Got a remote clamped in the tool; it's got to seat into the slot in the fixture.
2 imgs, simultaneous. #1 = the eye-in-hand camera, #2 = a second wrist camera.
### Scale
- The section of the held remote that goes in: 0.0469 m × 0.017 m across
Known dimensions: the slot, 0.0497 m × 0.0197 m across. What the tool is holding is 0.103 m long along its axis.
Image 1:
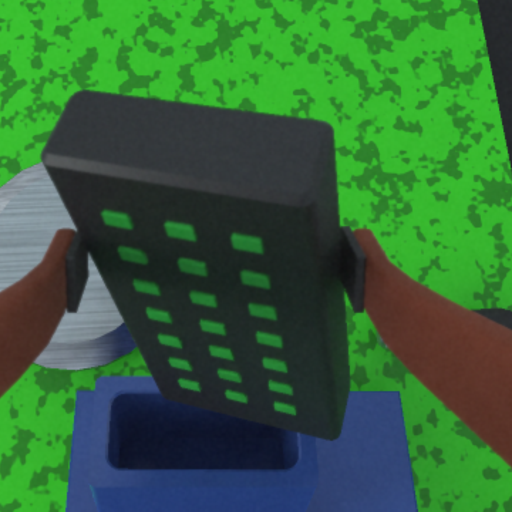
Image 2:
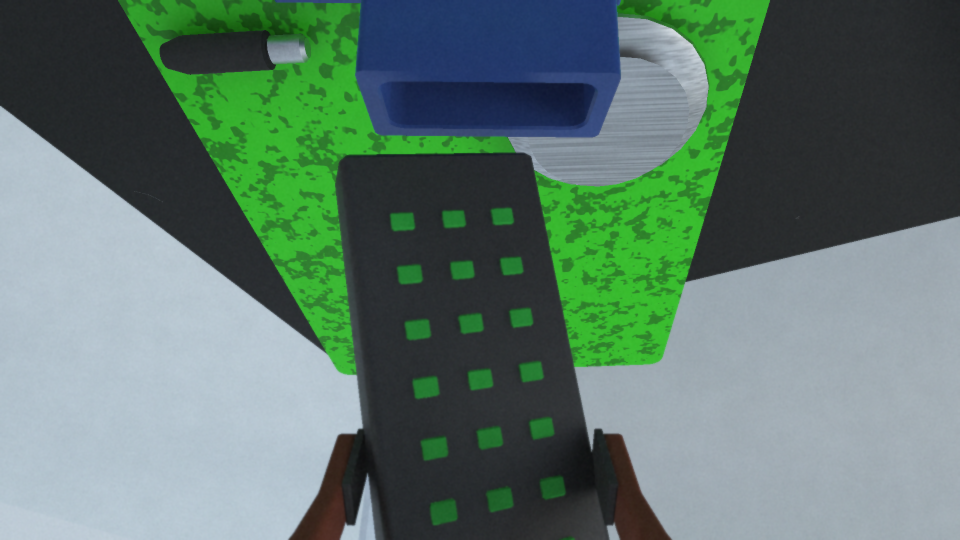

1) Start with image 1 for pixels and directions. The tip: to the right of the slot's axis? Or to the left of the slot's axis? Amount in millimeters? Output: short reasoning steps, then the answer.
Tip at (254, 389), slot at (203, 429)
Gap along the axis ≈ 13.0 mm
Pushed straight in, it lands at (251, 407)
Its miss has a component of 45.6 px to the right
Scale that way ≈ 3.77 px/mm
Offset = 45.6 / 3.77 = 12.1 mm
So: 12.1 mm right

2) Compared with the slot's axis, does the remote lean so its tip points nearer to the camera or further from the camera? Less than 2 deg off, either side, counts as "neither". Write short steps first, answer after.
Tip at (254, 389)
50 mm back along its center line: (227, 295)
If it were straight, that would be at (270, 299)
The difference has a component of 0.3 px further from the camera
At about 4.33 px/mm, that's 0.3 / 4.33 = 0.1 mm
Its back end leans asin(0.1 / 50) = 0° that way
So: neither

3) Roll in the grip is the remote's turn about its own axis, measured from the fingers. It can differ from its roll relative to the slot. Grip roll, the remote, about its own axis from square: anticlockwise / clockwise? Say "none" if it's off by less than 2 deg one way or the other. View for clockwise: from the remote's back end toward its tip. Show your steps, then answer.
Across its tip, its midline runs from (174, 370) to (340, 409)
Square in the fingers, that would run from (170, 394) to (341, 383)
So it's rolled about 18° clockwise
So: Clockwise

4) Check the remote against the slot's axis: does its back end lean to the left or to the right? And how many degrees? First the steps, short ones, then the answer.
Tip at (254, 389)
50 mm back along its center line: (227, 295)
If it were straight, that would be at (270, 299)
The difference has a component of 42.6 px to the left
At about 4.79 px/mm, that's 42.6 / 4.79 = 8.9 mm
Its back end leans asin(8.9 / 50) = 10° that way, so its tip points to the right
So: 10 deg left

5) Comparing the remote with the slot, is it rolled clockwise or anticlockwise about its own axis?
Clockwise

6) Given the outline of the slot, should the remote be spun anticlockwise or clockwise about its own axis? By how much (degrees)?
18 deg anticlockwise

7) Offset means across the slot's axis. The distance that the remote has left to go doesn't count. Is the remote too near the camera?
No

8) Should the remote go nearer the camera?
Yes
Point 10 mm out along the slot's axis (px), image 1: (203, 416)
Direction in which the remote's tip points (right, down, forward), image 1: [0.16, 0.63, 0.76]
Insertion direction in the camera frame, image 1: [-0.01, 0.62, 0.78]
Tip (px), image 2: (433, 166)
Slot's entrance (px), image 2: (487, 107)
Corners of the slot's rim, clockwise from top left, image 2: (377, 82), (598, 84), (583, 128), (390, 126)
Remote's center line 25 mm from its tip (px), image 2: (449, 263)
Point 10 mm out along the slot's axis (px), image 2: (487, 144)
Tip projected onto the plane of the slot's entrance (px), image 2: (435, 119)

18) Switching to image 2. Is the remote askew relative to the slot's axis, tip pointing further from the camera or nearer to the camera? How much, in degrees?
1 deg nearer

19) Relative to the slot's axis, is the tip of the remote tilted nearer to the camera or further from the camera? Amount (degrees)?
1 deg nearer
